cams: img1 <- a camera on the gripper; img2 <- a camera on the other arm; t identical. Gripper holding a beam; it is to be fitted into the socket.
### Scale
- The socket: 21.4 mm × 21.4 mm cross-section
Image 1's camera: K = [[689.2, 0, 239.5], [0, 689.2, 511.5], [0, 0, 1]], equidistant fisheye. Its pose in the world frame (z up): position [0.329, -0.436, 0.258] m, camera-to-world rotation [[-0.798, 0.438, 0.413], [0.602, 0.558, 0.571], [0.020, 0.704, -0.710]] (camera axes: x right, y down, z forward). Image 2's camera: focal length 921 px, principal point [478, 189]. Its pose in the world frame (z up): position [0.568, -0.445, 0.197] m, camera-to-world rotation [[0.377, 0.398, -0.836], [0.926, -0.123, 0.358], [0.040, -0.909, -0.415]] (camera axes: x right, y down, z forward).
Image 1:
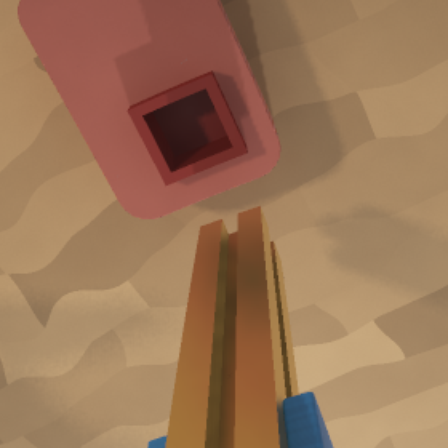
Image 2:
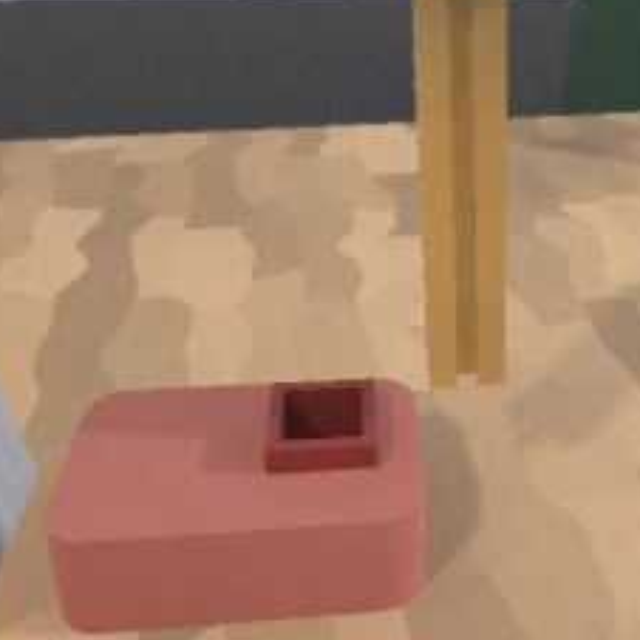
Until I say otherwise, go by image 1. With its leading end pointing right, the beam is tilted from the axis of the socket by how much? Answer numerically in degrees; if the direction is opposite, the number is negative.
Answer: +1

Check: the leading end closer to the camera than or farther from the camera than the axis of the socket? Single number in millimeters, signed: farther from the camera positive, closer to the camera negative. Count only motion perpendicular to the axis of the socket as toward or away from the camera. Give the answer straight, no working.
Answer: +33.8

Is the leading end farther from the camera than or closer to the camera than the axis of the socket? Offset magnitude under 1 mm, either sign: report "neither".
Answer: Farther

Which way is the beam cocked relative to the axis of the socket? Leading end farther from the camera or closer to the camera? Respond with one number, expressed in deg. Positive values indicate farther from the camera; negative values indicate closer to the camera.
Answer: +3

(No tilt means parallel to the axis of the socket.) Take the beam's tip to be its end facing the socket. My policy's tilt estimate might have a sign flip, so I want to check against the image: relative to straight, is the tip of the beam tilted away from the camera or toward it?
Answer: The tip is tilted away from the camera.

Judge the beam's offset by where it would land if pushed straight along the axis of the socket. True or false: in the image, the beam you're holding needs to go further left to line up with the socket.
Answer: True

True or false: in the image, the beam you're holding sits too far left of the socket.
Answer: False

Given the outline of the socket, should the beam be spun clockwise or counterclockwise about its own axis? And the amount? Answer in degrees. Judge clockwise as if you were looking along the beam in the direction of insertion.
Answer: Counterclockwise, 2°

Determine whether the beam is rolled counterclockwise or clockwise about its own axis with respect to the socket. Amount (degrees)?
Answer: Clockwise, 2°
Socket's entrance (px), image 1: [188, 131]
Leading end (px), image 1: [241, 243]
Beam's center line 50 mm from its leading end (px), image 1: [241, 309]
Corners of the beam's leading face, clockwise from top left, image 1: [200, 226], [260, 205], [281, 261], [222, 280]
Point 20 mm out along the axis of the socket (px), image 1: [184, 146]
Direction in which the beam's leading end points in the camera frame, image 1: [0.00, -0.67, 0.74]
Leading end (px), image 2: [464, 363]
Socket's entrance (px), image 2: [322, 412]
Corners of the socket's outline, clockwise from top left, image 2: [284, 390], [361, 386], [363, 436], [279, 441]
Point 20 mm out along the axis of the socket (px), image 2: [320, 350]
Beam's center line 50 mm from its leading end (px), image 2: [461, 196]
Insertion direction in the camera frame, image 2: [-0.04, 0.91, 0.41]
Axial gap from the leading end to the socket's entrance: 12.6 mm
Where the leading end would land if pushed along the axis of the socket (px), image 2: [463, 401]
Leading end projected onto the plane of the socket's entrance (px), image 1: [240, 229]

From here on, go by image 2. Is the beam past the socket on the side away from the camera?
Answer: Yes

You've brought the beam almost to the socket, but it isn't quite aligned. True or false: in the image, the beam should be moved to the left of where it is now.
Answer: True

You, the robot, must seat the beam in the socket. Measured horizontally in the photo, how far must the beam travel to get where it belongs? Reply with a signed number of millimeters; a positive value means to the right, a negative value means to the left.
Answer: -38.2 mm
